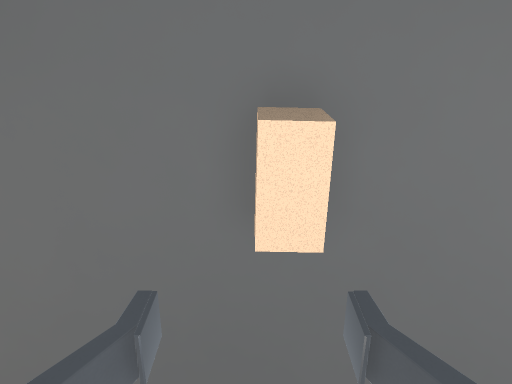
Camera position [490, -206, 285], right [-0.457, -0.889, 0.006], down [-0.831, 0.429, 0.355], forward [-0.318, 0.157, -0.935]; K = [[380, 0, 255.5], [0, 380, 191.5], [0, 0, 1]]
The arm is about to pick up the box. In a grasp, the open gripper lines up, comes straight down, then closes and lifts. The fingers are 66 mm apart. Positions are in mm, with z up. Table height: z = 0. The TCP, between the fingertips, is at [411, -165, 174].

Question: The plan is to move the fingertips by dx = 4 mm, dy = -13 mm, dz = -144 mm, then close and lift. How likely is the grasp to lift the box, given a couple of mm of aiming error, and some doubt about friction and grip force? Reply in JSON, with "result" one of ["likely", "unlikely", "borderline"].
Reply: {"result": "unlikely"}

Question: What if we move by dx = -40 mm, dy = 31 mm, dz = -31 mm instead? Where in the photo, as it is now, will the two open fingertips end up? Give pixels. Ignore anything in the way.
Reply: [165, 356] and [303, 356]

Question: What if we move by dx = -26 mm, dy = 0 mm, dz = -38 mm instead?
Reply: [208, 301] and [348, 302]

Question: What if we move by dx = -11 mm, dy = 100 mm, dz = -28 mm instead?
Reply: [7, 371] and [146, 371]

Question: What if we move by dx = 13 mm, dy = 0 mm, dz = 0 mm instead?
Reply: [139, 285] and [330, 286]
